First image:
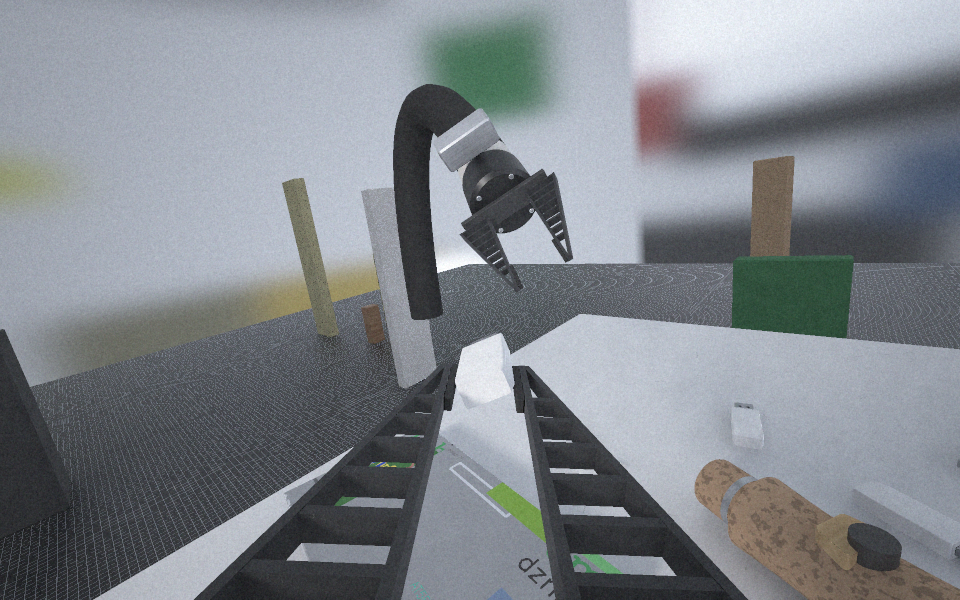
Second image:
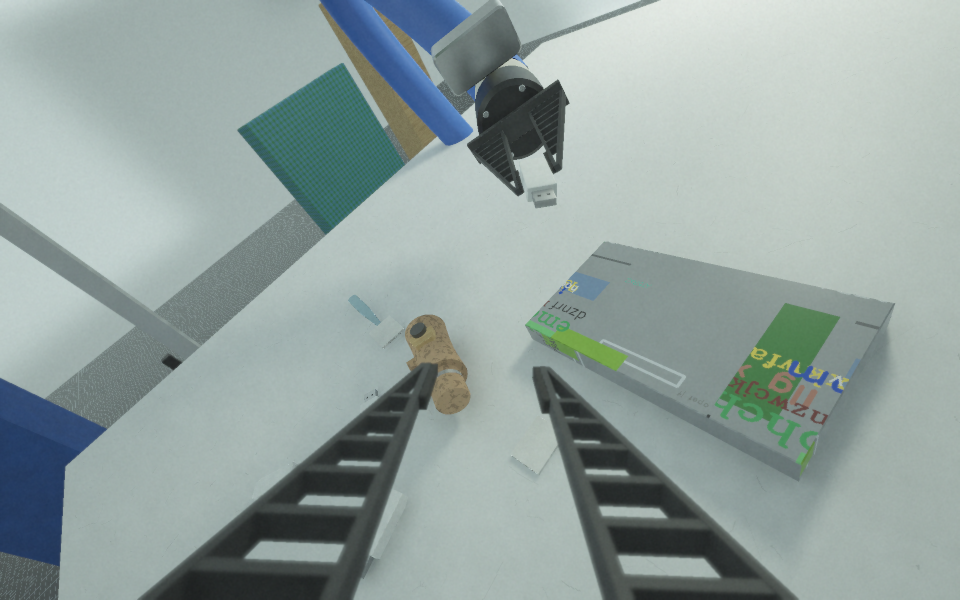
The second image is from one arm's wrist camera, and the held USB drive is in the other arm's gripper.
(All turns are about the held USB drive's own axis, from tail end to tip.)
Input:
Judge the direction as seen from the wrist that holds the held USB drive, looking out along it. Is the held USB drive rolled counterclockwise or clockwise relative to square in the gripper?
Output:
Counterclockwise
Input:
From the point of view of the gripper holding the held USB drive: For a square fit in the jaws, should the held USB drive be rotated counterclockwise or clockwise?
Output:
Clockwise
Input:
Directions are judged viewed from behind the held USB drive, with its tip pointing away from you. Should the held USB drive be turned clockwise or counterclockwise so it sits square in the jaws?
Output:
Clockwise
